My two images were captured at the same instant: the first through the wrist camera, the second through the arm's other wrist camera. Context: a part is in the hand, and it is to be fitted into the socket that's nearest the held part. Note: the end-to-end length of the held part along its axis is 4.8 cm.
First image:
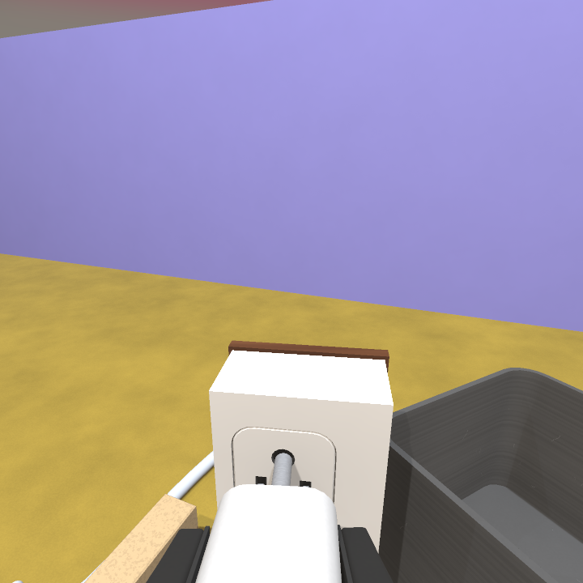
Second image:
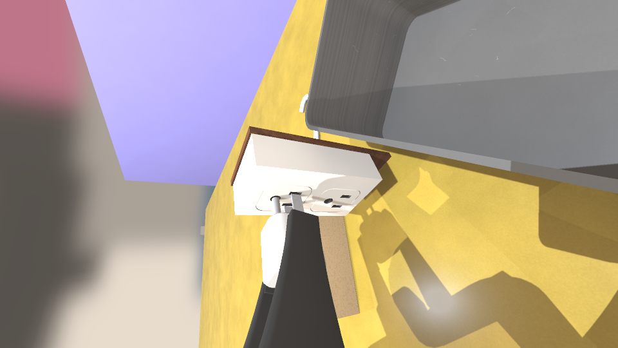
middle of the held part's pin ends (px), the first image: (283, 477)
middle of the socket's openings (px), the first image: (283, 475)
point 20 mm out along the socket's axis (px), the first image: (270, 539)
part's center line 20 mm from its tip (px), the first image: (277, 537)
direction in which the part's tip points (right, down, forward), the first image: [0.05, -0.23, 0.97]
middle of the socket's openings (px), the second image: (284, 199)
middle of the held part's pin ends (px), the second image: (284, 200)
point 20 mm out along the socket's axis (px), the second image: (290, 227)
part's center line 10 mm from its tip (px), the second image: (286, 213)
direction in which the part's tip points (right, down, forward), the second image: [-0.19, -0.72, 0.67]
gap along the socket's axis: 0.9 mm
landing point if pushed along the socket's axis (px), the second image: (284, 198)
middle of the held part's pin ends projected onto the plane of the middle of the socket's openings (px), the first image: (283, 475)

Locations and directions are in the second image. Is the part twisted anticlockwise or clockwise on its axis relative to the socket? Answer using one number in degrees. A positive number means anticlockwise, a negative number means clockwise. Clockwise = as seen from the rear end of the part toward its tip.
0

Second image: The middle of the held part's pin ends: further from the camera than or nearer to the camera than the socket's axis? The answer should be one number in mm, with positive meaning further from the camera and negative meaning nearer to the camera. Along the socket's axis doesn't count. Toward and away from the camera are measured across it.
-0.3

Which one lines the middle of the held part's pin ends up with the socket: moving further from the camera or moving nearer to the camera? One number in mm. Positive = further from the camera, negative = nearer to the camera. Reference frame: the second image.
0.3

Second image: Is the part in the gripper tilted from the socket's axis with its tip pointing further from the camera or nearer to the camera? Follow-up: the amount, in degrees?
6 degrees further

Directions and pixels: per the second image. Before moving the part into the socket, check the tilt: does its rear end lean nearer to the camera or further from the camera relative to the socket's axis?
nearer

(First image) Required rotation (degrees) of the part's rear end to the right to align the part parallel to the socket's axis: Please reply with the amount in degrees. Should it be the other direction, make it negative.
-3
